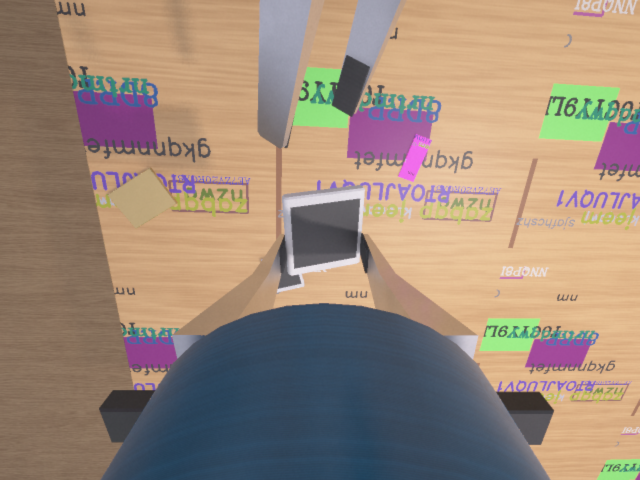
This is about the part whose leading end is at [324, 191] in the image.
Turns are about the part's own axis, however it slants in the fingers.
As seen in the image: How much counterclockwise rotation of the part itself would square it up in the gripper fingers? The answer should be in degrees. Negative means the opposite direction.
-17

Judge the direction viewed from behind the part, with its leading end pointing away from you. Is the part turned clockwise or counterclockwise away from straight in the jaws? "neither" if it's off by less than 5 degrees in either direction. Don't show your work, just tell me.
Clockwise

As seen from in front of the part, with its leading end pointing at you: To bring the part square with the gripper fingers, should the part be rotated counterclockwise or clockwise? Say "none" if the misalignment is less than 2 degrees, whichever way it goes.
Clockwise
